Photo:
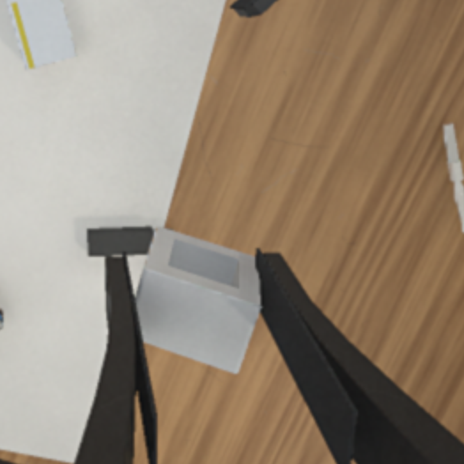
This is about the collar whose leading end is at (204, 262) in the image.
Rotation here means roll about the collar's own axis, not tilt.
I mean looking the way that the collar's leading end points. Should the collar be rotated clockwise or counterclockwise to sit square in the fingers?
clockwise
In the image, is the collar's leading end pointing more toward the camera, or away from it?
toward
